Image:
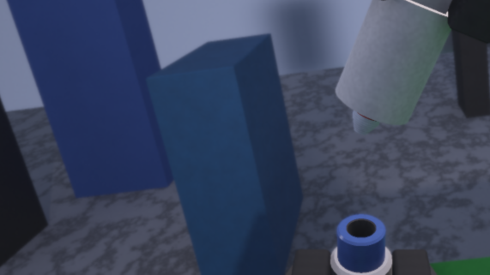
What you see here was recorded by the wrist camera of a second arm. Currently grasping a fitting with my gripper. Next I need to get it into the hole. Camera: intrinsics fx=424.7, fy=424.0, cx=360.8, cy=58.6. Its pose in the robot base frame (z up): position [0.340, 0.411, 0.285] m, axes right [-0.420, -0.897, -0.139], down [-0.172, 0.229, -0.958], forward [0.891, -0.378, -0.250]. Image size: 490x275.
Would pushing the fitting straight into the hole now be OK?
No. Tilt the fitting's back end 22° left, pivoting on its tip. Shift the fitting 5.7 mm farther from the camera. Then push it straight in.
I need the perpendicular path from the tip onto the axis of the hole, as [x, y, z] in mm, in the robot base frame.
[5.1, -2.6, 0.0]
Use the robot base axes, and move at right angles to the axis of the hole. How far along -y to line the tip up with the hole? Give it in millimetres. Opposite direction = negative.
2.6
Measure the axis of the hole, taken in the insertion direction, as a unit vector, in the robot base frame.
[0.06, 0.13, -0.99]
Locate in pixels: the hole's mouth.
(361, 227)
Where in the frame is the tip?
(360, 131)
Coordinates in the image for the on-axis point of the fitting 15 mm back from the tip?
(393, 55)
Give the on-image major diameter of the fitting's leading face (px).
14
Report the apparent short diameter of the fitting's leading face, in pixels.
5
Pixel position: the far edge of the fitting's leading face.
(360, 128)
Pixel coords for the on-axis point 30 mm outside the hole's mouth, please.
(361, 89)
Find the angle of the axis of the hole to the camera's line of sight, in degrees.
54
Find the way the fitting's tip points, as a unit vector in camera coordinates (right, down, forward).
[-0.37, 0.89, 0.25]
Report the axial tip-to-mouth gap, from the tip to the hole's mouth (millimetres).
24.1
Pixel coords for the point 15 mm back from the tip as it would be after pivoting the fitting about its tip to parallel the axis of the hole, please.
(360, 49)
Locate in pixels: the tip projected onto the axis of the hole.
(361, 118)
